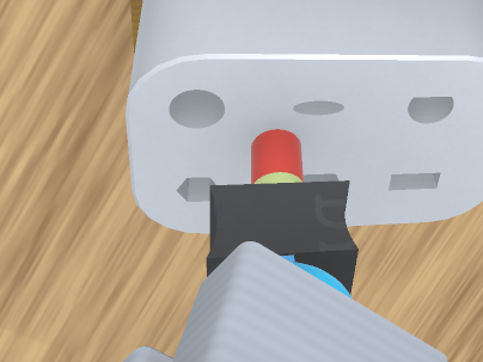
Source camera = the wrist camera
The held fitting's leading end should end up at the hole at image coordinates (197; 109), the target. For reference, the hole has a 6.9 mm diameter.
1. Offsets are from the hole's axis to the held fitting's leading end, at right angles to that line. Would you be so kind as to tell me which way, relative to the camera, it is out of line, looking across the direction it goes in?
Away from the camera
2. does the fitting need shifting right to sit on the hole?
no
